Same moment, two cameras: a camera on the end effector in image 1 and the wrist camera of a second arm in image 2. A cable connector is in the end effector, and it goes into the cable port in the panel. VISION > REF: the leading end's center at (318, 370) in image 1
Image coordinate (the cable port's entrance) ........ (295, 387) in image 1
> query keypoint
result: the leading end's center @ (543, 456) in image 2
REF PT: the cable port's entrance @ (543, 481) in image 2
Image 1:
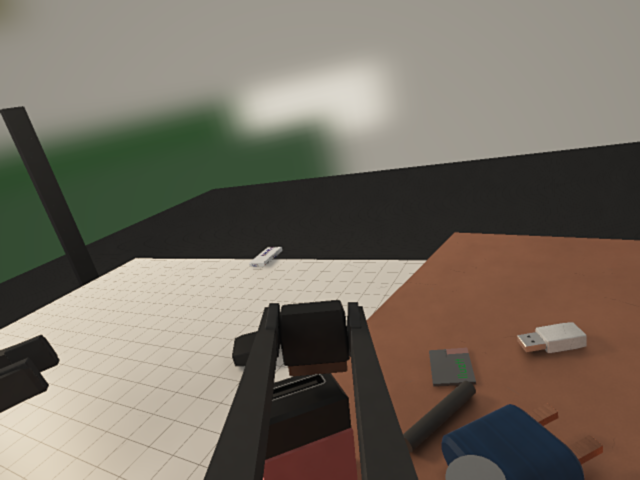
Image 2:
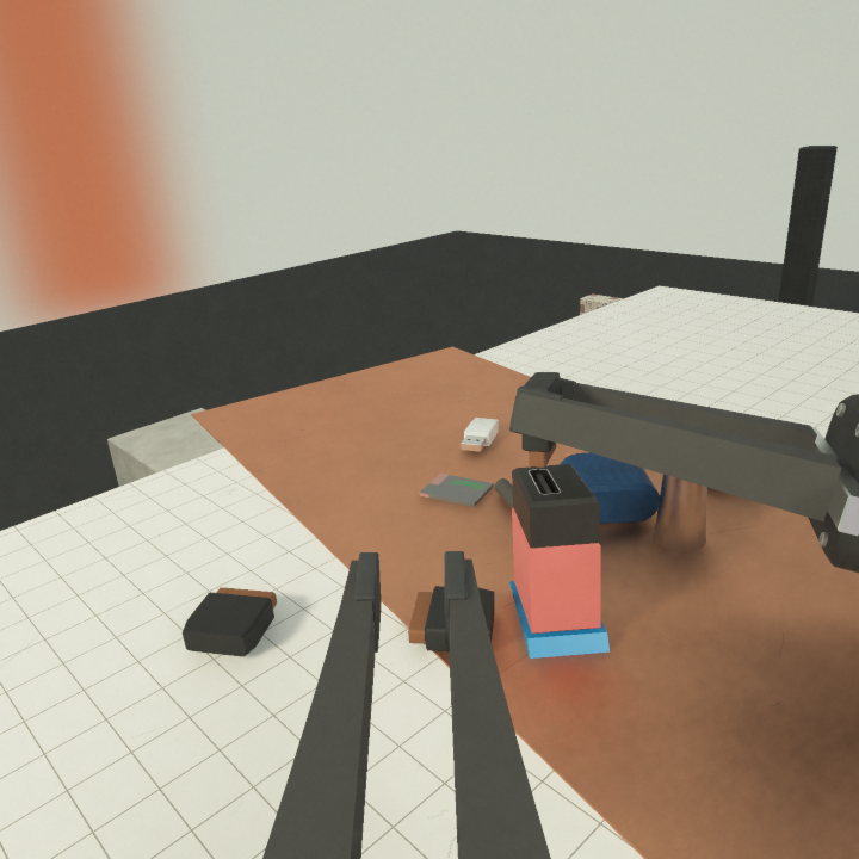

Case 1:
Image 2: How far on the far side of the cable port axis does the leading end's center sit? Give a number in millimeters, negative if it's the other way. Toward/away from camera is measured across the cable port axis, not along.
11.2
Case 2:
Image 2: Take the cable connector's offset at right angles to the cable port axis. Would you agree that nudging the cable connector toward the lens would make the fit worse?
No
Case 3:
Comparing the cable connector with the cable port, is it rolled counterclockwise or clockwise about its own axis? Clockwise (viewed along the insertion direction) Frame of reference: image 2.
clockwise
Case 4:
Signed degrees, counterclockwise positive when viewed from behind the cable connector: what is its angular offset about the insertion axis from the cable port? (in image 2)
-22
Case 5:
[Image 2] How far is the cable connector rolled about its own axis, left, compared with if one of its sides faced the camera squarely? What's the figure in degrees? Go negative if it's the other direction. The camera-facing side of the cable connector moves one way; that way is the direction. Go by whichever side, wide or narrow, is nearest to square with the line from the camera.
11
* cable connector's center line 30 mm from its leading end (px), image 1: (310, 309)
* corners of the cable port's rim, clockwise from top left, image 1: (264, 391), (319, 373), (325, 382), (268, 401)
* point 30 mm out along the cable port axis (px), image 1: (286, 326)
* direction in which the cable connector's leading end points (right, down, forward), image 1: [0.10, 0.95, 0.29]
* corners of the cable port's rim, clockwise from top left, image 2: (528, 470), (546, 469), (560, 492), (541, 494)
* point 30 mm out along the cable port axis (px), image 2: (542, 405)
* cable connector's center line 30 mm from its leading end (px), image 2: (541, 382)
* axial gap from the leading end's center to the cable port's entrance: 6.2 mm
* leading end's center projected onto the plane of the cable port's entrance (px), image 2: (543, 471)
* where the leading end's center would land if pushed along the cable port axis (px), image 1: (319, 382)
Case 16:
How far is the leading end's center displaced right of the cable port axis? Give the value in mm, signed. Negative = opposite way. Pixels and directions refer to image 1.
11.2
